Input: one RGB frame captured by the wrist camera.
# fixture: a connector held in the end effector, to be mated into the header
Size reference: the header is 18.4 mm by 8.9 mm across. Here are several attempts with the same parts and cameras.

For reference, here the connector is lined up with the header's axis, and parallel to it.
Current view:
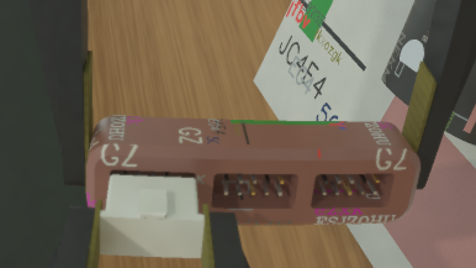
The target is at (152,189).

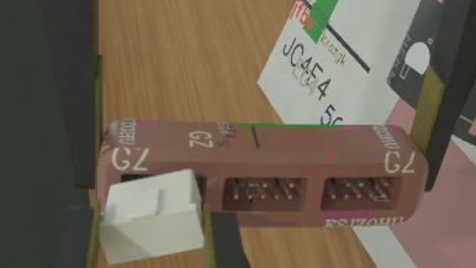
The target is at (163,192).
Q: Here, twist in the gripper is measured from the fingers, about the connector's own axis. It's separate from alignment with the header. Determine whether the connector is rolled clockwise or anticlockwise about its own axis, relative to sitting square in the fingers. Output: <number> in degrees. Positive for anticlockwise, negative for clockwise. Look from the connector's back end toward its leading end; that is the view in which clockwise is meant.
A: 18

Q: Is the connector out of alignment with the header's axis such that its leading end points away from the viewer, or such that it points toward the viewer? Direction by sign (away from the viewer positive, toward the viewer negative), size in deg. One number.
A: 0

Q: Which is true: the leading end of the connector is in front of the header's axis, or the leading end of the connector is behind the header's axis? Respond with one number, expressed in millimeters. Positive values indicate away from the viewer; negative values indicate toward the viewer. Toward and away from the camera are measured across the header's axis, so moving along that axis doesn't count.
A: -1.0
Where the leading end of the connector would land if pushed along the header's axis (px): (155,188)

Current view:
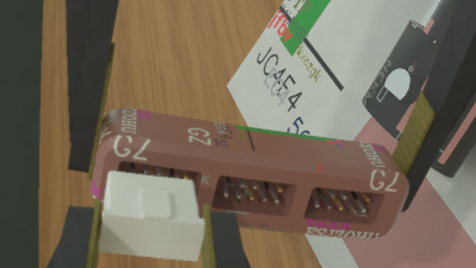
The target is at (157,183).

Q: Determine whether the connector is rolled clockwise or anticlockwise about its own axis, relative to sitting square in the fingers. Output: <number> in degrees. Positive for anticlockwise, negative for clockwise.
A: -7

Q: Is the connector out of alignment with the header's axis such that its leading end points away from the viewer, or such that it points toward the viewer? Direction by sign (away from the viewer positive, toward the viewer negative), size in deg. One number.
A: -1

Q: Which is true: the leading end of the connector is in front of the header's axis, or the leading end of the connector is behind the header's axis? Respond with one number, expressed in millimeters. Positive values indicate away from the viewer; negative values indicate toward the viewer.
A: -1.7
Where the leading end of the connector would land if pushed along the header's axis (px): (148,177)

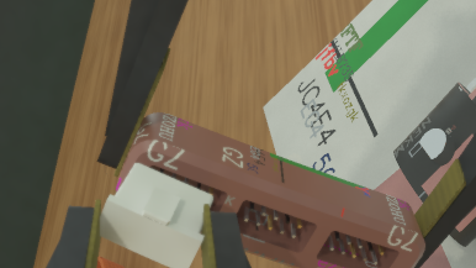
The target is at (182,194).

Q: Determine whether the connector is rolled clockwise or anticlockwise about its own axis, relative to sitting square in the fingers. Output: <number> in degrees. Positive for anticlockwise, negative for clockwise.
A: -17

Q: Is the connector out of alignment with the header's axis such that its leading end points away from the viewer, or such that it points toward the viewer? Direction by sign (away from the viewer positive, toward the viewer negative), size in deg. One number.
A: -1

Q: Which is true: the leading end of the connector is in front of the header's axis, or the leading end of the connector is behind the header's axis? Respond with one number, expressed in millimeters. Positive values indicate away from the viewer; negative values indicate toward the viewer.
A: -3.4
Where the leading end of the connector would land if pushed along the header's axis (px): (171,179)

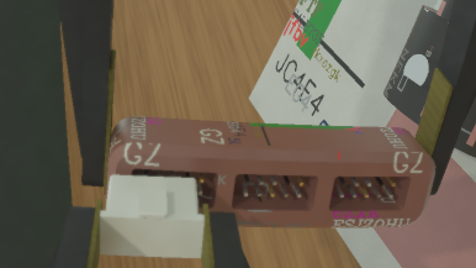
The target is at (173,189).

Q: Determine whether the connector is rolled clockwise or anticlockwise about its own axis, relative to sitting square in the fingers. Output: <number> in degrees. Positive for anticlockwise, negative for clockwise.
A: 0

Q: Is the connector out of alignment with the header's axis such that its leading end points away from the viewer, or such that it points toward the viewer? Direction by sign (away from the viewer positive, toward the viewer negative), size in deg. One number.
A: -2
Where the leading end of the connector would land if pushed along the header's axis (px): (152,189)

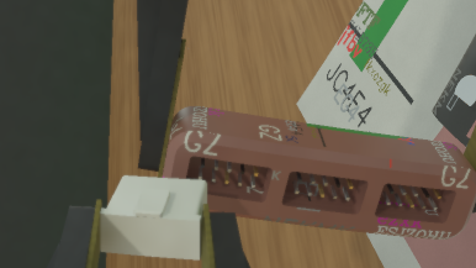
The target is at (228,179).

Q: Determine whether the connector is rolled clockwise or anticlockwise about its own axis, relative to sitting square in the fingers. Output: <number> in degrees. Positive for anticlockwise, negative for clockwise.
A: 5

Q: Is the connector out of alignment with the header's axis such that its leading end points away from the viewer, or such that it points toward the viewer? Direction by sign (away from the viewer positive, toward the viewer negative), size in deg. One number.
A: -1

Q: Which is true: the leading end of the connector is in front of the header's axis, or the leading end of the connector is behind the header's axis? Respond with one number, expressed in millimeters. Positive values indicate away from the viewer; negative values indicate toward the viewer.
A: 1.0
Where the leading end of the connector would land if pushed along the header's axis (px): (166,180)

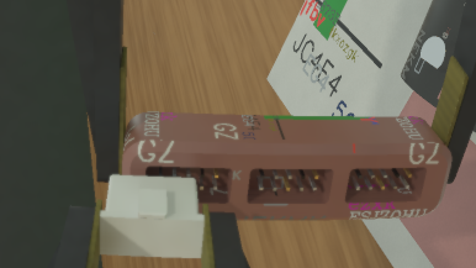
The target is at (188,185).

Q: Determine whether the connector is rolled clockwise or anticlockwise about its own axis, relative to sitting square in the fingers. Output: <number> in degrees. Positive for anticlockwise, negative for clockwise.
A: 0

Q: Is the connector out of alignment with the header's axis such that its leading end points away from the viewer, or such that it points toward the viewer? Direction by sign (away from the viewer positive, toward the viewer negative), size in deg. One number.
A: 0

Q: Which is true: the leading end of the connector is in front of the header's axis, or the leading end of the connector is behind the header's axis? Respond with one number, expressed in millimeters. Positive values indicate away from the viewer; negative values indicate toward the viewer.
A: 0.8
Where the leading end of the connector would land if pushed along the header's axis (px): (152,189)

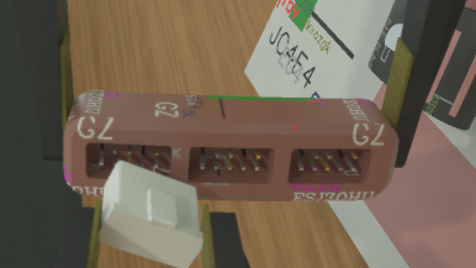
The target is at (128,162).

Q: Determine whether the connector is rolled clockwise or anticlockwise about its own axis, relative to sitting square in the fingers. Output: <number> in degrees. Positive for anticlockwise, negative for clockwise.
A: -23

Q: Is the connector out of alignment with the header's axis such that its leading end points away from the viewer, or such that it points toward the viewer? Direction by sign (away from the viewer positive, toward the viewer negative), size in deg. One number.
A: -7

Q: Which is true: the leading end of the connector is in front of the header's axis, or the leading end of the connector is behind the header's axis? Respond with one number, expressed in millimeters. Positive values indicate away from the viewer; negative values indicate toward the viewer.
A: 3.2
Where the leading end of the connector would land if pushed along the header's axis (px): (150,176)
